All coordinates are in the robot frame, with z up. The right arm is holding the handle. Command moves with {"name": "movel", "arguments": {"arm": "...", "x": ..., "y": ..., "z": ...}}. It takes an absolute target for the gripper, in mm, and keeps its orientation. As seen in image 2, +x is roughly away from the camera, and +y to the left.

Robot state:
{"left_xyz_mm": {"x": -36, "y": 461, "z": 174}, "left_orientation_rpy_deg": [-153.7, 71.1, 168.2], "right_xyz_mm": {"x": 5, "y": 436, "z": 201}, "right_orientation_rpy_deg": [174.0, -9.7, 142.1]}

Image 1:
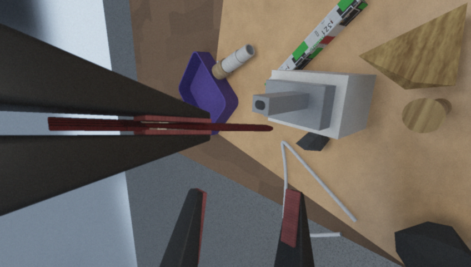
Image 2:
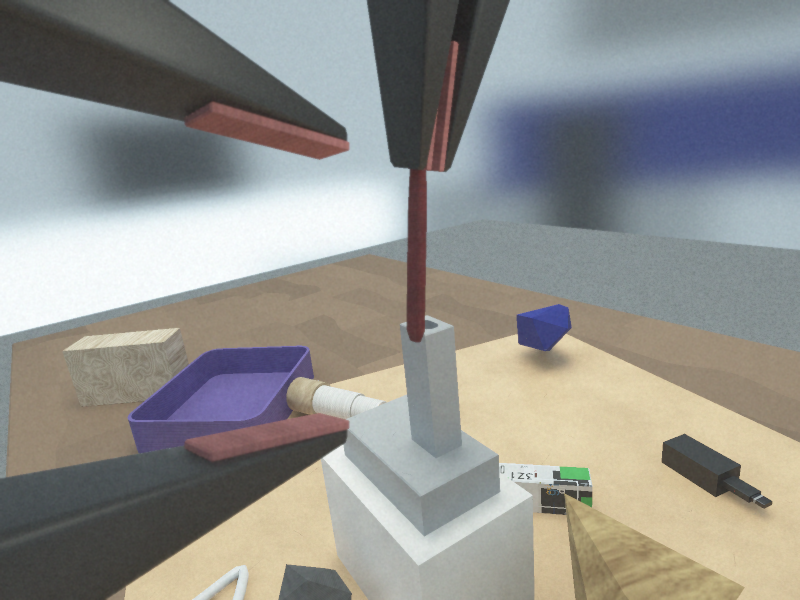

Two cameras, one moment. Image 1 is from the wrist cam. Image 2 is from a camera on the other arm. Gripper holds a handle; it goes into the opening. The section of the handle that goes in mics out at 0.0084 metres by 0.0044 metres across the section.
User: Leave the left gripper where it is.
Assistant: {"name": "movel", "arguments": {"arm": "left", "x": -36, "y": 461, "z": 174}}

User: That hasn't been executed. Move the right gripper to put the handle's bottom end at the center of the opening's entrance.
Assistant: {"name": "movel", "arguments": {"arm": "right", "x": 26, "y": 433, "z": 199}}
